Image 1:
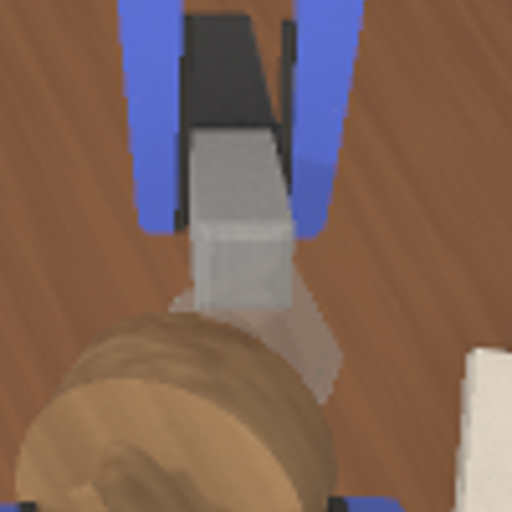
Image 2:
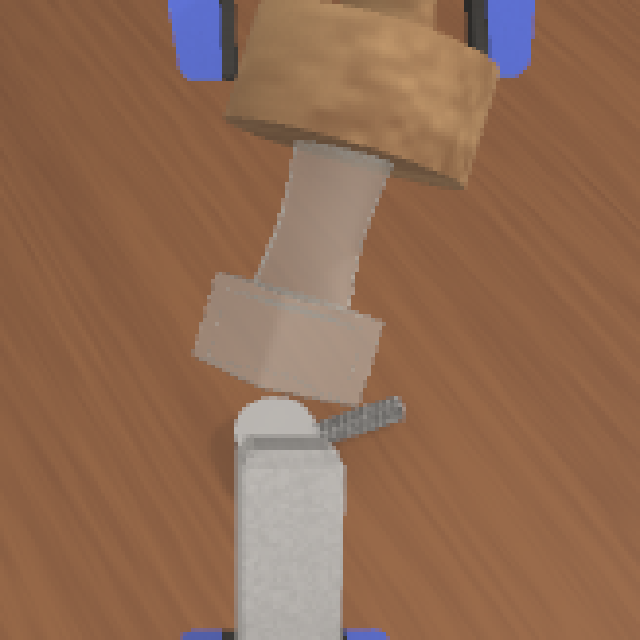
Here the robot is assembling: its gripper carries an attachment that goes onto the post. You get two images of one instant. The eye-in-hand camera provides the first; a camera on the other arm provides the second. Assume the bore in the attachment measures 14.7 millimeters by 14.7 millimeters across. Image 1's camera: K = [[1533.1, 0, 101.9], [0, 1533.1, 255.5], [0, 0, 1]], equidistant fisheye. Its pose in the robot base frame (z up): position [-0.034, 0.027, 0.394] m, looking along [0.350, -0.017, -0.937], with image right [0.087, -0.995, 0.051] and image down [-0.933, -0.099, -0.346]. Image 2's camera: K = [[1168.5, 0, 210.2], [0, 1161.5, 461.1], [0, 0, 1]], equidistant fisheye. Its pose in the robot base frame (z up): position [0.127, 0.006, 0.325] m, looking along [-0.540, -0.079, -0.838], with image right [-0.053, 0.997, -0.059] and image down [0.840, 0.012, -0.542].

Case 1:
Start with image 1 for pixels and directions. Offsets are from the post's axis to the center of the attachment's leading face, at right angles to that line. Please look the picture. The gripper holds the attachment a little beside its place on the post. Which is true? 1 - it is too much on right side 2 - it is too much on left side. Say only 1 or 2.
1

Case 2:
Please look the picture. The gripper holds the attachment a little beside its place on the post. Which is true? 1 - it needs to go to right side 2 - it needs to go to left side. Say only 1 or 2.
2

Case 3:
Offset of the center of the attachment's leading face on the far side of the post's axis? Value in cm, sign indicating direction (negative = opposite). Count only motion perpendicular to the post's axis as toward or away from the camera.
+0.48

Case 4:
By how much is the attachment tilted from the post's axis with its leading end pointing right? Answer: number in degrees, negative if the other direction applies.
+16

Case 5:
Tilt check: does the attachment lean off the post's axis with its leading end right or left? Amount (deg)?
Right, 16 deg

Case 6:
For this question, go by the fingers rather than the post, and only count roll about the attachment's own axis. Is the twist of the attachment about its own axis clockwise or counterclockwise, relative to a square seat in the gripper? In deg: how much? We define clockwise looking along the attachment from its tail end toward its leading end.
Counterclockwise, 31 deg

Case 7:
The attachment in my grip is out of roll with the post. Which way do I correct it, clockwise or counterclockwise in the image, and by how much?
Clockwise, by 31°.

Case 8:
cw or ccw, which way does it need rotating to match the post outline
cw
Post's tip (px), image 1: (245, 272)
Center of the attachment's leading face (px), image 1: (260, 326)
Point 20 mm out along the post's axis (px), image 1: (254, 338)
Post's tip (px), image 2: (289, 442)
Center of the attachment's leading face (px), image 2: (274, 381)
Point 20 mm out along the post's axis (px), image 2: (290, 294)
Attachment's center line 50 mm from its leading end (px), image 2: (378, 33)
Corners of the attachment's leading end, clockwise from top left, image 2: (188, 354), (288, 375), (361, 409), (258, 388)
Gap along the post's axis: 0.77 cm
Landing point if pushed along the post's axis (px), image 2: (273, 436)
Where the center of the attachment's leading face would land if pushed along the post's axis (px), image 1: (256, 301)
